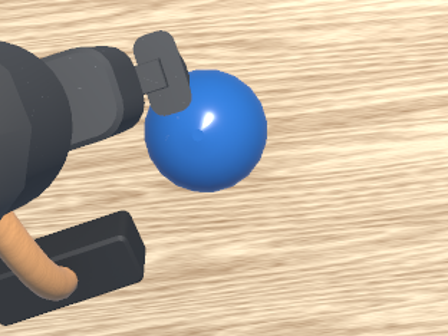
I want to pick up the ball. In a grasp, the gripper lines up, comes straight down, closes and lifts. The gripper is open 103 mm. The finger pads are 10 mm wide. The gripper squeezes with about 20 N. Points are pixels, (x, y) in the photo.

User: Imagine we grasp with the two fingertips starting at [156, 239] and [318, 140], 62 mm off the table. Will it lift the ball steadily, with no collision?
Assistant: No.
